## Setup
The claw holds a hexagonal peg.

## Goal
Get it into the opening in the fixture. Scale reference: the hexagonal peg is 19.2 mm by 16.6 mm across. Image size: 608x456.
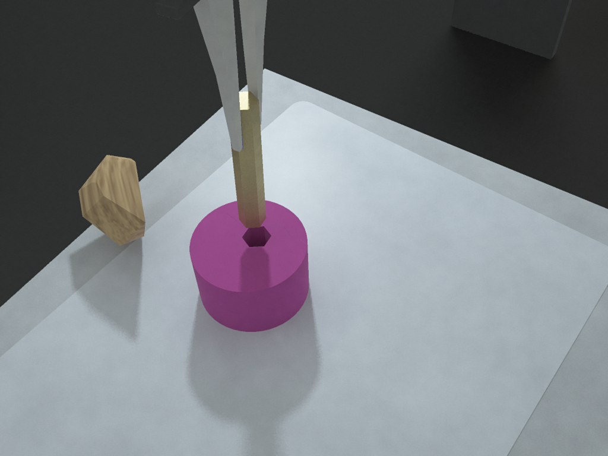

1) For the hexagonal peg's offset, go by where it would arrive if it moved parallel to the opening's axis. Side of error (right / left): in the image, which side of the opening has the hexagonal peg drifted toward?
Left
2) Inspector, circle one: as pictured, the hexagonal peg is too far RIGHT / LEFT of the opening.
Left
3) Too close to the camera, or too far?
Too far.
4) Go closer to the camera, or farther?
Closer.
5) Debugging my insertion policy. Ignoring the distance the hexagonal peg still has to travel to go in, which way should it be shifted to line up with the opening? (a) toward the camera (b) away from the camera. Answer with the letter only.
a
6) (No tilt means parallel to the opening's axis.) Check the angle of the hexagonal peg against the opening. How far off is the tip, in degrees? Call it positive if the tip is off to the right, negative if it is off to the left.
-2°
